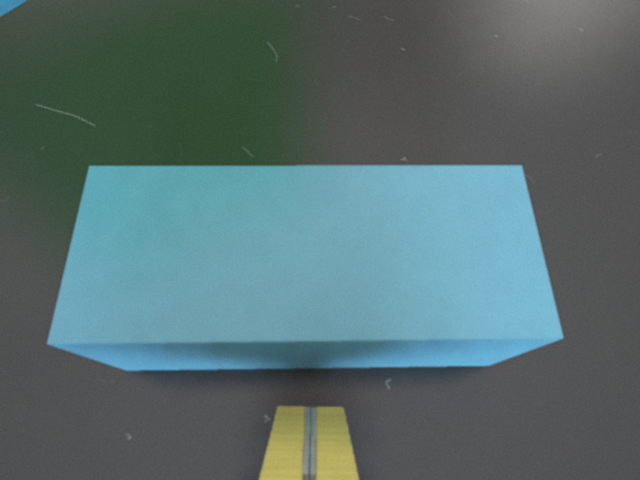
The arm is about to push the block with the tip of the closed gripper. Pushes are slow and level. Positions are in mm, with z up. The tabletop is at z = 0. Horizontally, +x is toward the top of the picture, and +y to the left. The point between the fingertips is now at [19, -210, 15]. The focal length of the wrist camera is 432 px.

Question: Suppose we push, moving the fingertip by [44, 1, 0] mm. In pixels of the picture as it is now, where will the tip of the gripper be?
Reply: [308, 280]

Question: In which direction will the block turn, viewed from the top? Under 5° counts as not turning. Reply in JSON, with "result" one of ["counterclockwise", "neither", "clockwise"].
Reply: {"result": "neither"}

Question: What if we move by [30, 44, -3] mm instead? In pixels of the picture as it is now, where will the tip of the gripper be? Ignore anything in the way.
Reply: [153, 331]
